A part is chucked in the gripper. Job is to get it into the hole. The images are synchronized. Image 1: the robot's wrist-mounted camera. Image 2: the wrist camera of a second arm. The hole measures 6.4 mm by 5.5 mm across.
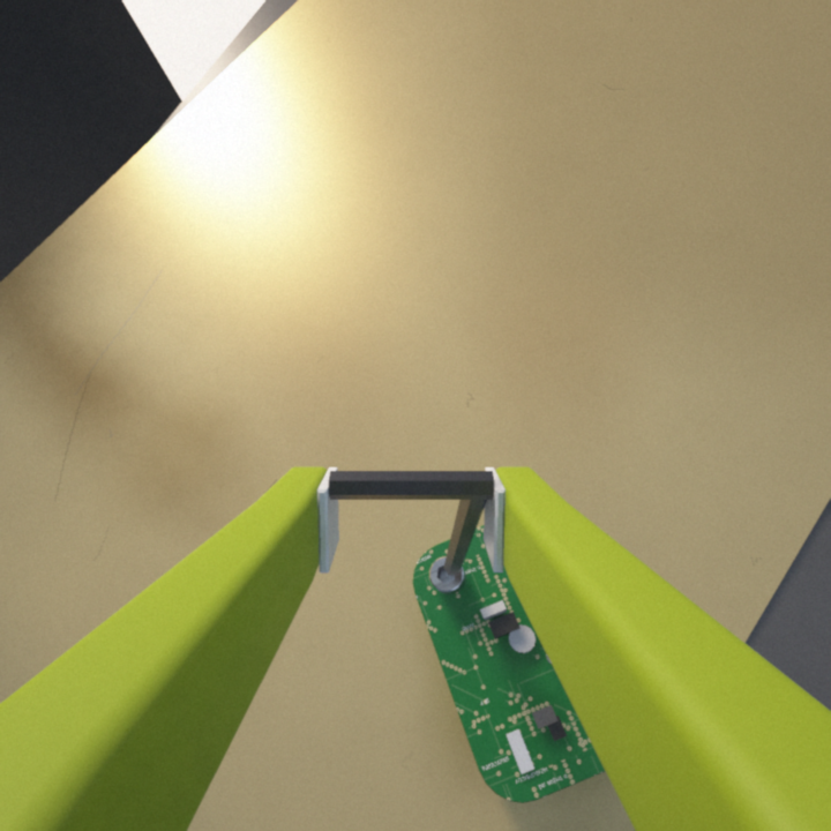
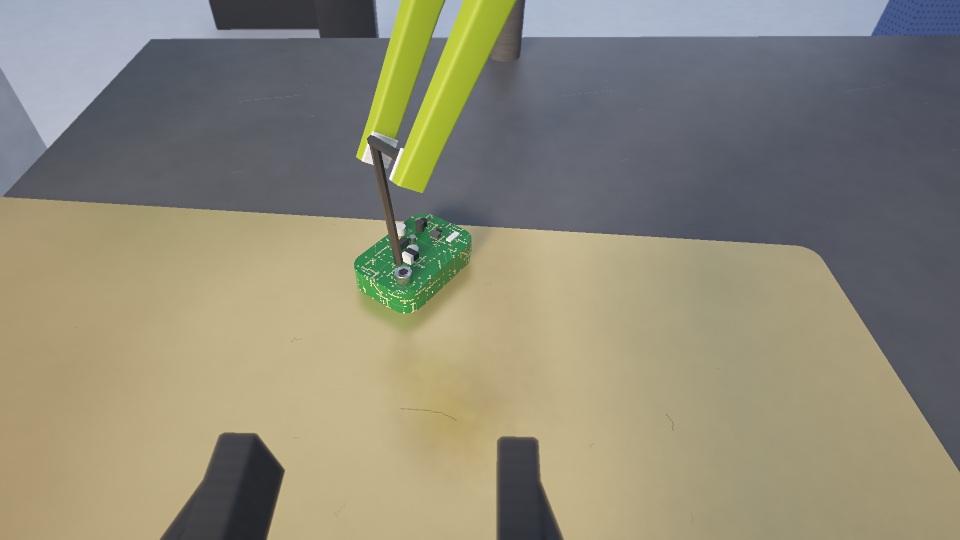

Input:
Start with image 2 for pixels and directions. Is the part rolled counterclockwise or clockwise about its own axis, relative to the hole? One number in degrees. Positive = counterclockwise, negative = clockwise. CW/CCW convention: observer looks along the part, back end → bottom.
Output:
-20
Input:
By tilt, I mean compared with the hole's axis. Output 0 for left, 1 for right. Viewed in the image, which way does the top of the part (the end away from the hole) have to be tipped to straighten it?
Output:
1
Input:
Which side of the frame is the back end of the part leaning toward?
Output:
Left
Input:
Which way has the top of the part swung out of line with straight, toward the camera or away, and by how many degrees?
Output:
Away from the camera, 8°
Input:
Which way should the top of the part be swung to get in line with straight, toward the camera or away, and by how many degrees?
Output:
Toward the camera, 8°
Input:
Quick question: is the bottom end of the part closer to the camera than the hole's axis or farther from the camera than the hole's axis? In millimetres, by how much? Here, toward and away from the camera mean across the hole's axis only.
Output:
Farther, 2 mm
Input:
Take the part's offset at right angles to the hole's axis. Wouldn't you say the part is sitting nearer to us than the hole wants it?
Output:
No
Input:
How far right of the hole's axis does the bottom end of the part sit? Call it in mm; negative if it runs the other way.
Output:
-2
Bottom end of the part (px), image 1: (452, 567)
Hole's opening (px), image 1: (446, 573)
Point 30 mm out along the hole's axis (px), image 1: (432, 555)
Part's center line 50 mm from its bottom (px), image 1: (465, 525)
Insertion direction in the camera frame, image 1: [0.17, 0.39, 0.91]
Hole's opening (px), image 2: (403, 271)
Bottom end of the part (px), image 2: (399, 264)
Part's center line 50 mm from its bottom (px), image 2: (384, 190)
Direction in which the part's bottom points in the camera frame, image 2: [0.08, 0.81, 0.57]
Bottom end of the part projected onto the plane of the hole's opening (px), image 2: (399, 269)
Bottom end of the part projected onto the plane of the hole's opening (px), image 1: (454, 570)
